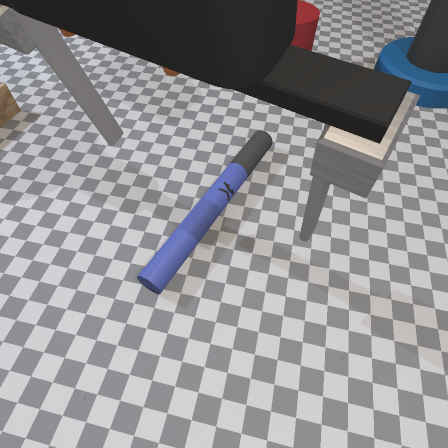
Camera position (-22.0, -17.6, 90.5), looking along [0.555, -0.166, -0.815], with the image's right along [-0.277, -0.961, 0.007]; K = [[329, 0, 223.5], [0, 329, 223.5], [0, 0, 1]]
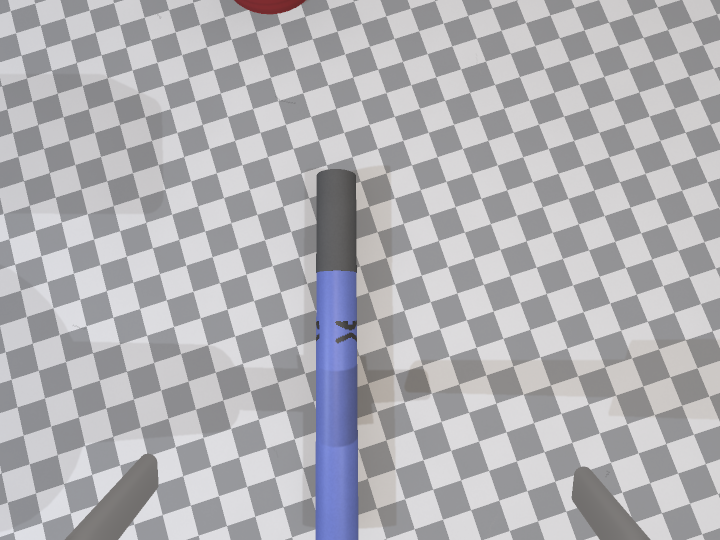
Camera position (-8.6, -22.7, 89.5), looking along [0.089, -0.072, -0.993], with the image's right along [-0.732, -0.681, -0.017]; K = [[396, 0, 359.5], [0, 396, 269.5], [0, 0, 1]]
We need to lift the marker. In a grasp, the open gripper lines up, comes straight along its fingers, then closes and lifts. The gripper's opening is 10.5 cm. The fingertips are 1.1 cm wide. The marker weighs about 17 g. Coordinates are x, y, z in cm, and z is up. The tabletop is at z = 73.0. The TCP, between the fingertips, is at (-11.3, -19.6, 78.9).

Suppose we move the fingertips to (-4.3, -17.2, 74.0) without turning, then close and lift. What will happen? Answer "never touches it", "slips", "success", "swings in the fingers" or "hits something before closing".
hits something before closing
